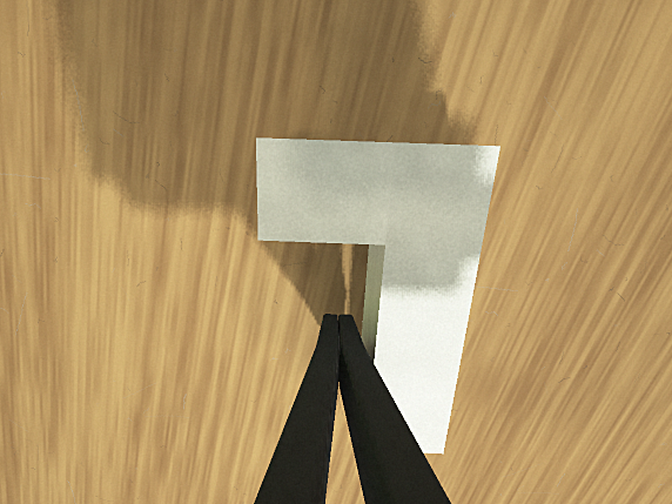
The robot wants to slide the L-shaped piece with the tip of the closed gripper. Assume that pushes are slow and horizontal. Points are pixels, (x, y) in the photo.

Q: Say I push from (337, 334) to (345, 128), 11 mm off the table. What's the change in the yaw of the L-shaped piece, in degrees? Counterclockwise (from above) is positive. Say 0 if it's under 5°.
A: -15
